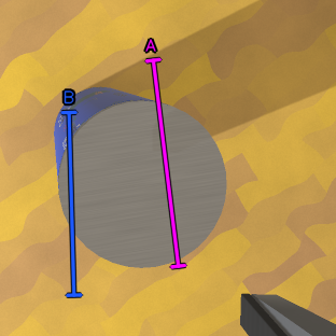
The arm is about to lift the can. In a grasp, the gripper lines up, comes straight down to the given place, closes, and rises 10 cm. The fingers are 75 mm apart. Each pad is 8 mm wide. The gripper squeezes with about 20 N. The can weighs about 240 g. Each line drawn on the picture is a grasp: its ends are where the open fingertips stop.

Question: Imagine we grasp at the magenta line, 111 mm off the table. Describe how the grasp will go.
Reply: It's held firmly, and lifts cleanly.
